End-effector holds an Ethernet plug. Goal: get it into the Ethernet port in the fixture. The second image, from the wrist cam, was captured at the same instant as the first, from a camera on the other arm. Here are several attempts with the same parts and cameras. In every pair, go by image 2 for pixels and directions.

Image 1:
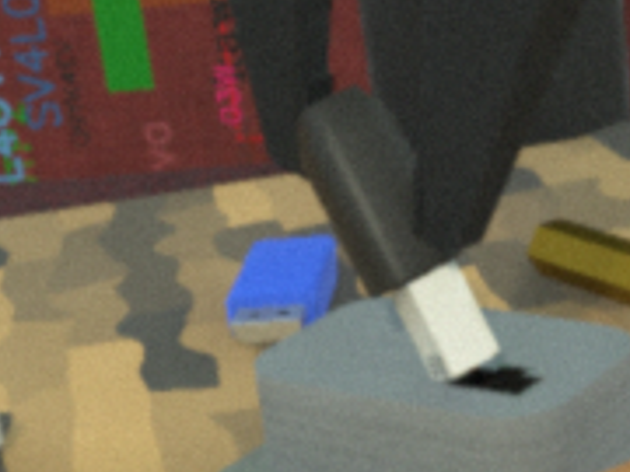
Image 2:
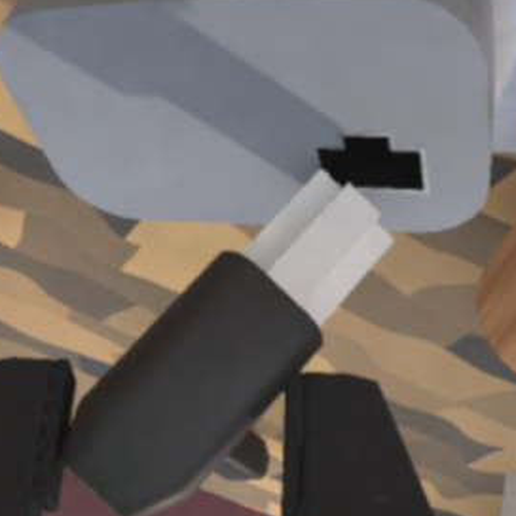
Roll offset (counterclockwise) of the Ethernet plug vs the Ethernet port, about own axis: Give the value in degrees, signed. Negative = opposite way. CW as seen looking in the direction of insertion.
-34.9
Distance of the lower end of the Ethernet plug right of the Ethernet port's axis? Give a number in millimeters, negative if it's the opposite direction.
-1.6
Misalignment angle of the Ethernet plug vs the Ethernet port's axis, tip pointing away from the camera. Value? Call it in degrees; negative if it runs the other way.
-5.7
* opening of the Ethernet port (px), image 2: (371, 169)

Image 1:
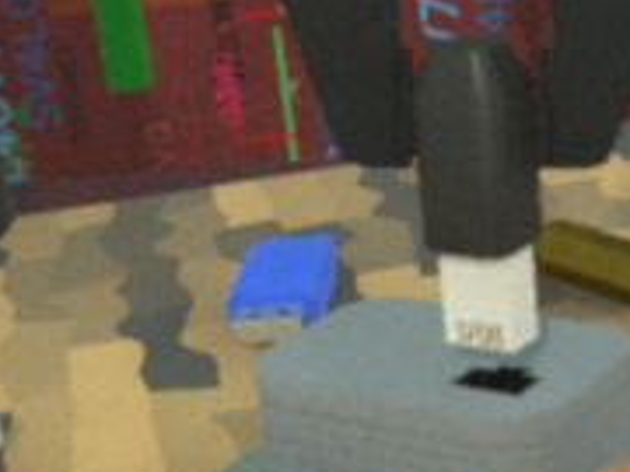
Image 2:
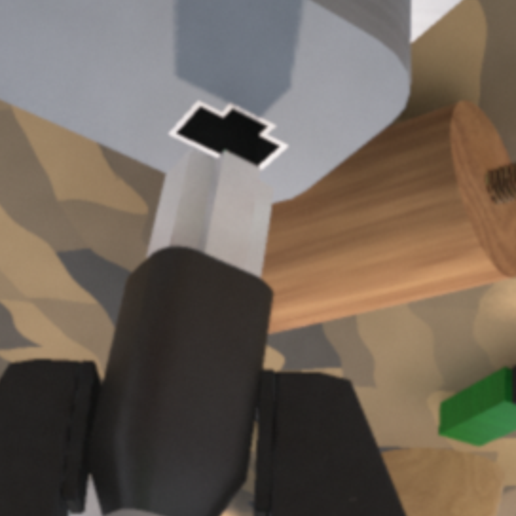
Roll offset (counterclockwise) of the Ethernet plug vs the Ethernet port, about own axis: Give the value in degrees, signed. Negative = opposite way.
0.0
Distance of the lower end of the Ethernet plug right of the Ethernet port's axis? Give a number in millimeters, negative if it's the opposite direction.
0.0
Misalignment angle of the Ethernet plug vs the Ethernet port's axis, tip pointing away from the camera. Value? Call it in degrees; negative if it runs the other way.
0.0
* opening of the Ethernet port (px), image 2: (228, 139)

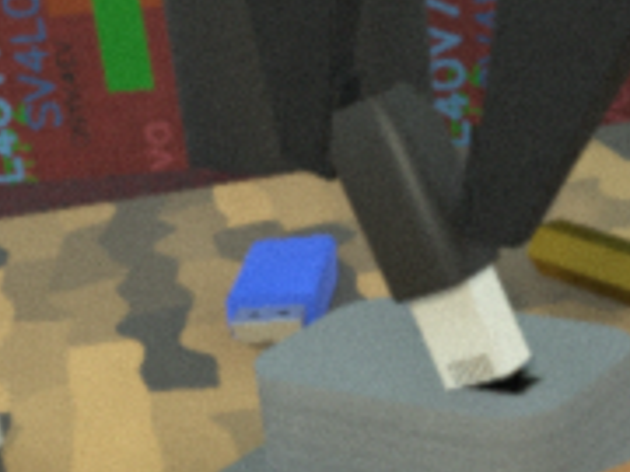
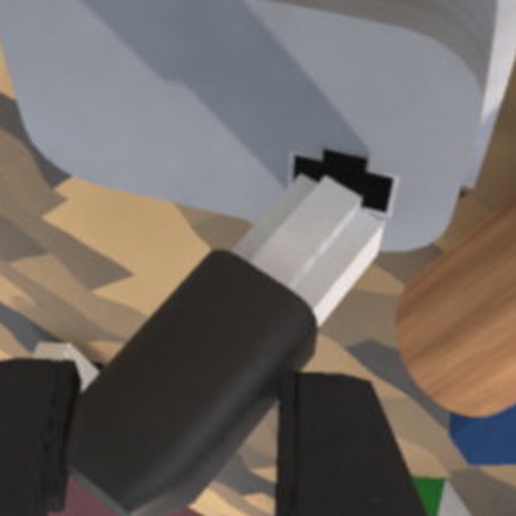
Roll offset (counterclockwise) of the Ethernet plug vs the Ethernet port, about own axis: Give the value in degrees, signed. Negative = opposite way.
-0.7
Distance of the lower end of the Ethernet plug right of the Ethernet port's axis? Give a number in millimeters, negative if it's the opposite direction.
0.9
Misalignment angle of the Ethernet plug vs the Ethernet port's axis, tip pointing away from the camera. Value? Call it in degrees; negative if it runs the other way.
-4.0
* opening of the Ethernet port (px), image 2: (341, 184)
